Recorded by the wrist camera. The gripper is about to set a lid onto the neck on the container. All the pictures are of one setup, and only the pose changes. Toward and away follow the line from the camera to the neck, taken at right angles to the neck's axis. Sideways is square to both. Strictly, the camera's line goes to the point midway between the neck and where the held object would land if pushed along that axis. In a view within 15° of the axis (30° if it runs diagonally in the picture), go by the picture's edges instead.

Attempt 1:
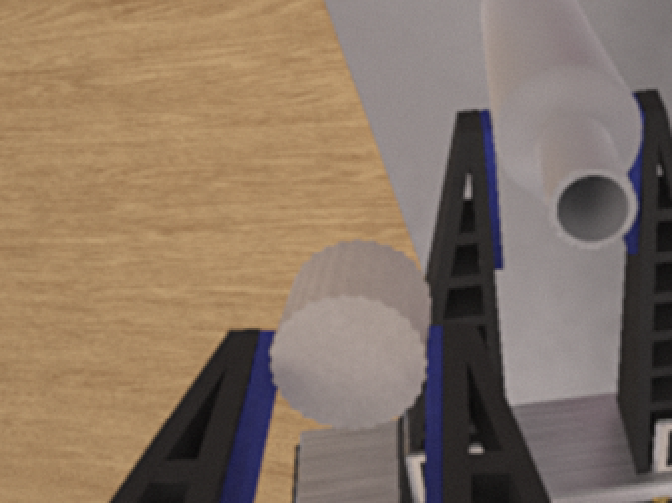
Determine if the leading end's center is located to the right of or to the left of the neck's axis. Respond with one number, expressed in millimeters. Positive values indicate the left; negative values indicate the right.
27.8
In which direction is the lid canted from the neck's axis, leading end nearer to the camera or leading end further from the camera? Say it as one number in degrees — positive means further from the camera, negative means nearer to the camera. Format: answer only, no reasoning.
0
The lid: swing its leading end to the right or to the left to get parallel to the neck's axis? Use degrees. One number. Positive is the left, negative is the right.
0
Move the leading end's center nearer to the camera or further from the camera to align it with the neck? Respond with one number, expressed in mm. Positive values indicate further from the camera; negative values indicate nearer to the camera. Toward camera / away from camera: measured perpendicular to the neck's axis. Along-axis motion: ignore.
-9.9

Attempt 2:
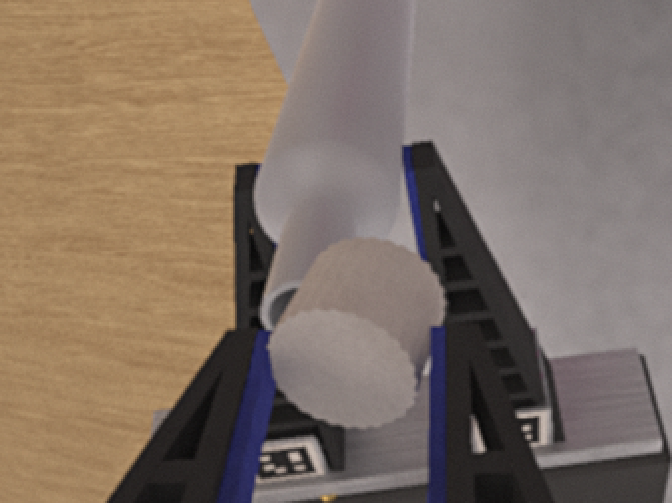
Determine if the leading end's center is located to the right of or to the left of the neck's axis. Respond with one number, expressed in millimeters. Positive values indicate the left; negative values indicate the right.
-8.4
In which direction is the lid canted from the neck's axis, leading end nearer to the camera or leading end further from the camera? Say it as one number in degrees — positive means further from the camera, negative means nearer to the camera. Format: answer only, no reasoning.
-3
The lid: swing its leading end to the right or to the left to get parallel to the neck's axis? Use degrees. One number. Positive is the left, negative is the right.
13
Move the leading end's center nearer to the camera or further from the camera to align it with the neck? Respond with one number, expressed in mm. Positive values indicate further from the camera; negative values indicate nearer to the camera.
7.6

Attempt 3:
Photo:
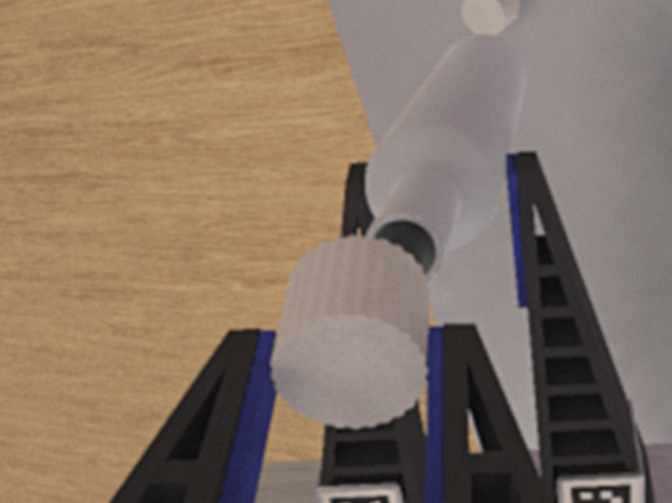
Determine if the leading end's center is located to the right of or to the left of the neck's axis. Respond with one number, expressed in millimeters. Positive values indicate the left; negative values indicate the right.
2.7
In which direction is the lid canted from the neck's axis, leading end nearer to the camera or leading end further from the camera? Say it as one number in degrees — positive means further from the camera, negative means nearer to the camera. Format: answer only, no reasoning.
-11
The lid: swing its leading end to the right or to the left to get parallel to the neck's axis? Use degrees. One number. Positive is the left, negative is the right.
-13
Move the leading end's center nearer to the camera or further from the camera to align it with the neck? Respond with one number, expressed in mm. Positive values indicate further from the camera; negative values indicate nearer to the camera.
-2.0

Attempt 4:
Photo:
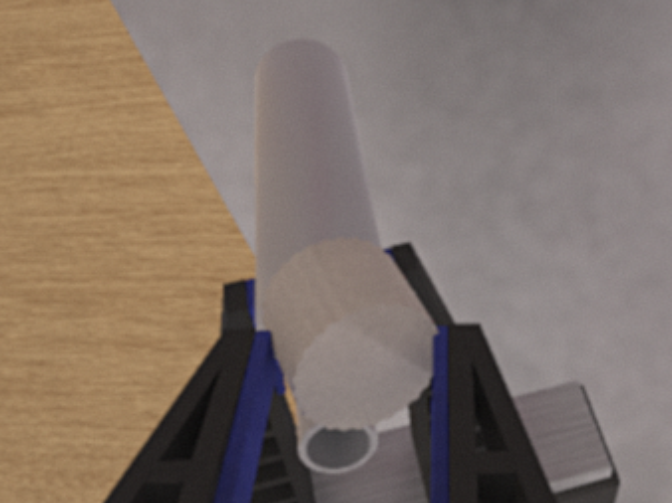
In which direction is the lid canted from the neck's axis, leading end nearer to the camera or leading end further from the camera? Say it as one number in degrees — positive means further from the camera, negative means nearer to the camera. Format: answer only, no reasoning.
1
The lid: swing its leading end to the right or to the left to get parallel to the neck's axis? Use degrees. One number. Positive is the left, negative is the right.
-13
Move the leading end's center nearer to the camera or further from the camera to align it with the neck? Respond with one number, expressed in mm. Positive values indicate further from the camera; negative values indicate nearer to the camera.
27.1

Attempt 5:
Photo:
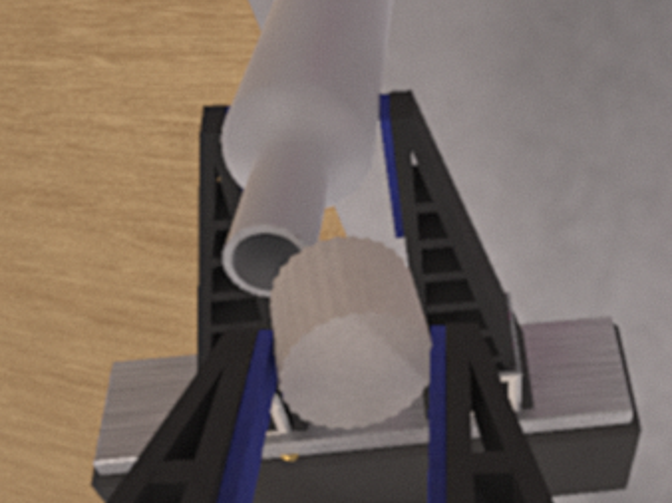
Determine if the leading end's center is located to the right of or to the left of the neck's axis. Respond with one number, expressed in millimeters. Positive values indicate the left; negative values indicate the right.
-9.1
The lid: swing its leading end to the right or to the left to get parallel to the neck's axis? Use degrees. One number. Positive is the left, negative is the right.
-12
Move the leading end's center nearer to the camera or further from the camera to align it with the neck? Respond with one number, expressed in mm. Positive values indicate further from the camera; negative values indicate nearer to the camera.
-1.1

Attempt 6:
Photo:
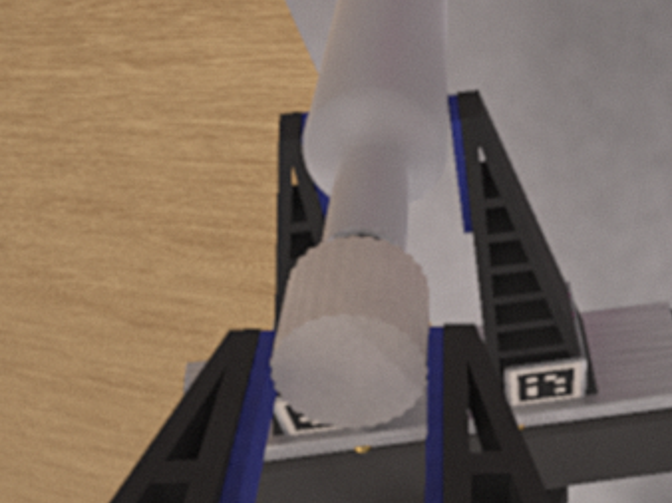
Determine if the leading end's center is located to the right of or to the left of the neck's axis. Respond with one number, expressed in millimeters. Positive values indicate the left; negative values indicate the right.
0.0
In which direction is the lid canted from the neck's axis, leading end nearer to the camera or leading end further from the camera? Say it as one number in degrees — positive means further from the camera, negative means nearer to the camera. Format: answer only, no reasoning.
0
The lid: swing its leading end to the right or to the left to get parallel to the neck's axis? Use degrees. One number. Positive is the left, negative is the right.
0
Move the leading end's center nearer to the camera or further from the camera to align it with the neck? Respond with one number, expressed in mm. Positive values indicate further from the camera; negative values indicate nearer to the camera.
0.0

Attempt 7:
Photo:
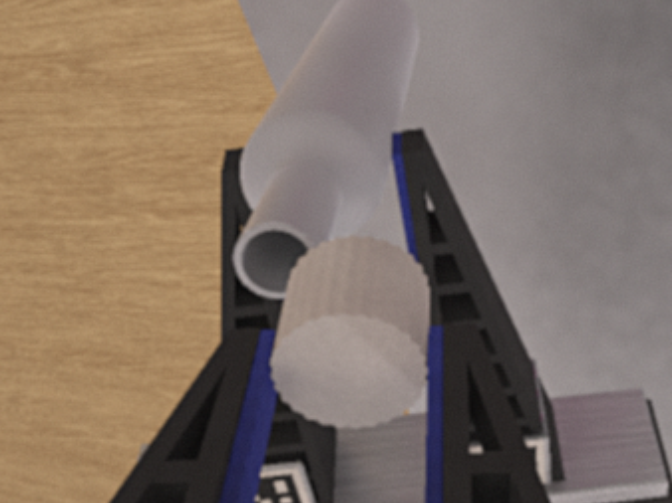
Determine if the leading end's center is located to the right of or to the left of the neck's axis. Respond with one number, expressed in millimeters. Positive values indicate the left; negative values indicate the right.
-10.4
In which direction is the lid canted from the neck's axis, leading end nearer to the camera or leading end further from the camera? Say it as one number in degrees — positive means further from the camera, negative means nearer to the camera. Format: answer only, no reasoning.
-9
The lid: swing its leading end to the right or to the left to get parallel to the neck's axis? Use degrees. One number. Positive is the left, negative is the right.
-5

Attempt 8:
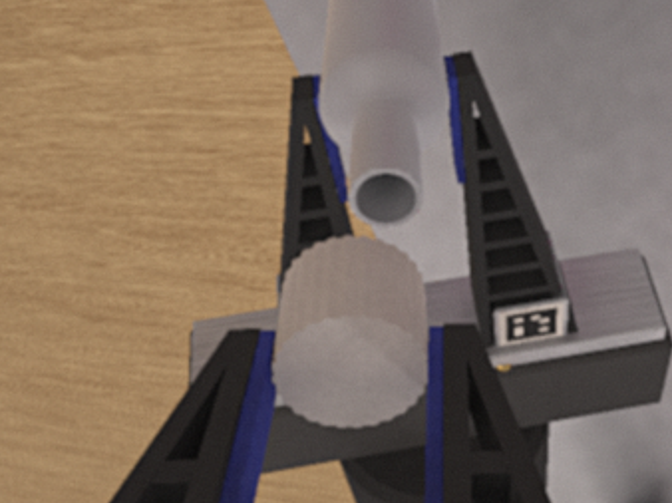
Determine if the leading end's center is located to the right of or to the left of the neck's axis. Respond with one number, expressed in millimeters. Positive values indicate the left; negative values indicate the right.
4.0
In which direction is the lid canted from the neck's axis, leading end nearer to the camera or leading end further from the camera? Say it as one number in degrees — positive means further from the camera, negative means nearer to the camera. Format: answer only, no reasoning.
0
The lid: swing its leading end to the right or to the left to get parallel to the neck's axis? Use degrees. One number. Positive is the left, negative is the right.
0
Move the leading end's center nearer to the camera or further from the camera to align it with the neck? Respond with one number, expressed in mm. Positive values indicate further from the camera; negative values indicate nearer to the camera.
2.9
